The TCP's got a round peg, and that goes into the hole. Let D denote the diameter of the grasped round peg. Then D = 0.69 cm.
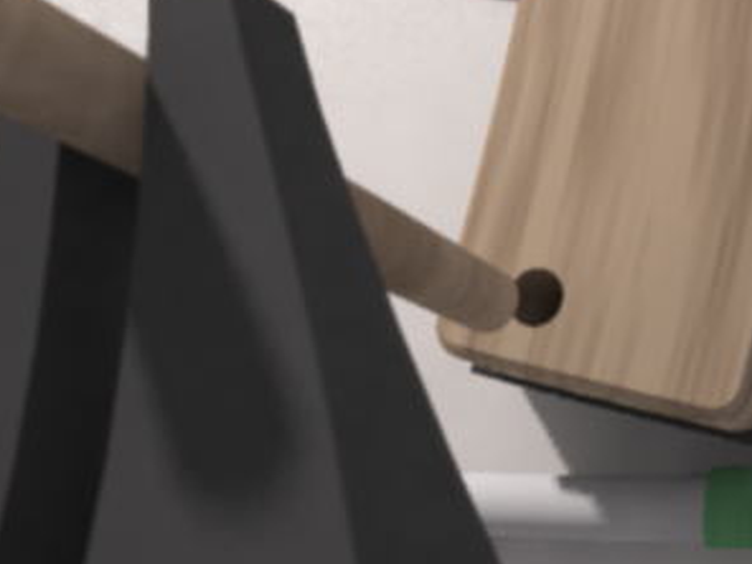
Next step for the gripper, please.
Shift the round peg 3 mm toward the top of the picture and 2 mm away from the viewer. Then push it straight in.
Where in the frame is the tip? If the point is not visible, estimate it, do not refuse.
(491, 302)
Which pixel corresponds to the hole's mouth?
(535, 297)
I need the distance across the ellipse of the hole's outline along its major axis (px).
61
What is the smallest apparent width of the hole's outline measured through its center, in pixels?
54
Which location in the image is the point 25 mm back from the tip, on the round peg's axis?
(376, 242)
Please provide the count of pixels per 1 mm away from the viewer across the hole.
7.7
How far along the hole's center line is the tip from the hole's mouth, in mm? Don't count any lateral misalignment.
15 mm
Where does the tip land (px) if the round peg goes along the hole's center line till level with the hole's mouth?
(539, 324)
